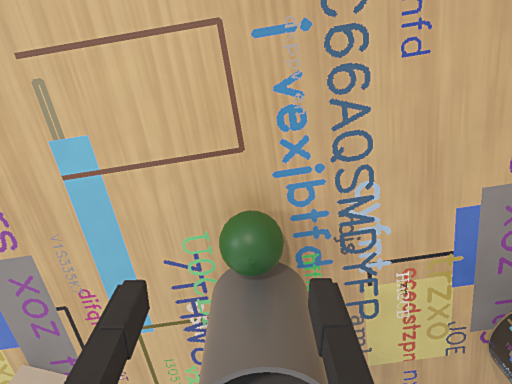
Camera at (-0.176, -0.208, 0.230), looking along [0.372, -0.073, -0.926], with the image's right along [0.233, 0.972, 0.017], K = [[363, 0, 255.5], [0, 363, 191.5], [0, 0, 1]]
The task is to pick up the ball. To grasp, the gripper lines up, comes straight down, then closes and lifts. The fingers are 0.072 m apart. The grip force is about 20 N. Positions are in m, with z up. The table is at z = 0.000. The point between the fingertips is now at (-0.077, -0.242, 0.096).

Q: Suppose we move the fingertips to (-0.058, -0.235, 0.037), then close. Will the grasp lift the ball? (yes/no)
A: no

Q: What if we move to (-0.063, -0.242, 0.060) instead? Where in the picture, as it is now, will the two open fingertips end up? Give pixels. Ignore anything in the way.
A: (173, 272) and (303, 271)

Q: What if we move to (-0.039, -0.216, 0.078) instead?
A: (228, 319) and (363, 318)
